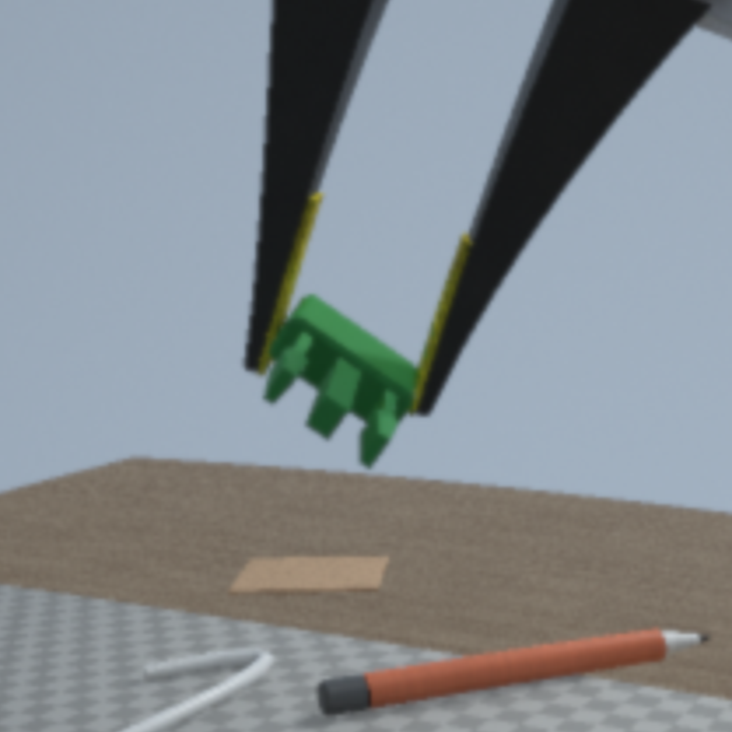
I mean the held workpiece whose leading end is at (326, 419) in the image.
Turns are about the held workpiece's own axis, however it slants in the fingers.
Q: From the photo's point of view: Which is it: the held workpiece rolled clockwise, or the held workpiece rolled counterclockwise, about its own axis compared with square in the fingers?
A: Clockwise
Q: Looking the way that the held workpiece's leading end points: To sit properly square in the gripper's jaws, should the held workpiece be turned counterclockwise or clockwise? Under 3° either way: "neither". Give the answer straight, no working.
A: Clockwise
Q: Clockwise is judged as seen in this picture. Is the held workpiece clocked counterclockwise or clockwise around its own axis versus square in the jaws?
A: Clockwise
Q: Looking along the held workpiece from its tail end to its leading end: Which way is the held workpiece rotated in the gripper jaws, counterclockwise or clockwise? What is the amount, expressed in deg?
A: 20° counterclockwise
